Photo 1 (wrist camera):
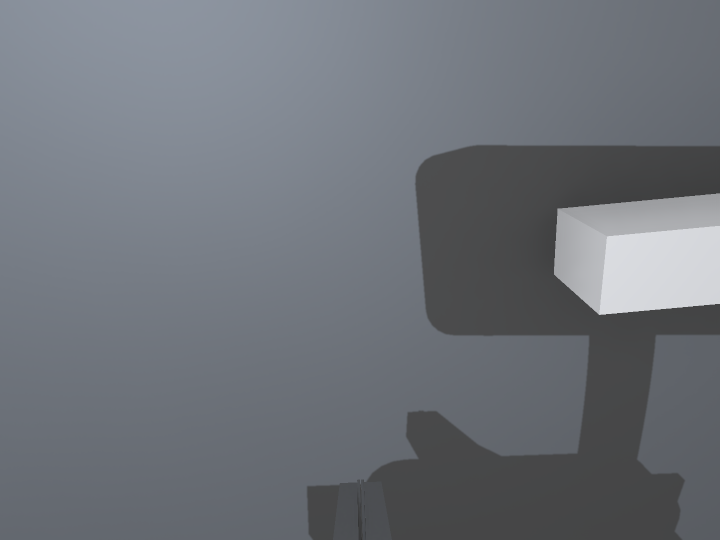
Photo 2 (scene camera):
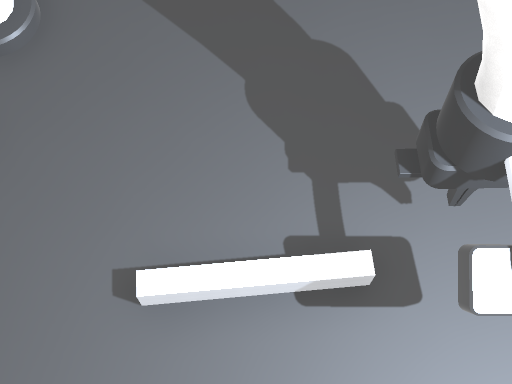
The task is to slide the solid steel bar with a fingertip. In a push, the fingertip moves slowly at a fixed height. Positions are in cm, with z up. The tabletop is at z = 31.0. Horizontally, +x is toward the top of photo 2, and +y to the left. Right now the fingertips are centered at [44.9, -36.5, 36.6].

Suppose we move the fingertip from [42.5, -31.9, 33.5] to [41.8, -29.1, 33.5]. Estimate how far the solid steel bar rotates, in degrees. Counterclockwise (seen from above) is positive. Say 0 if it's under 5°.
0

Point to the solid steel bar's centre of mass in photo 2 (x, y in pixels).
[255, 277]
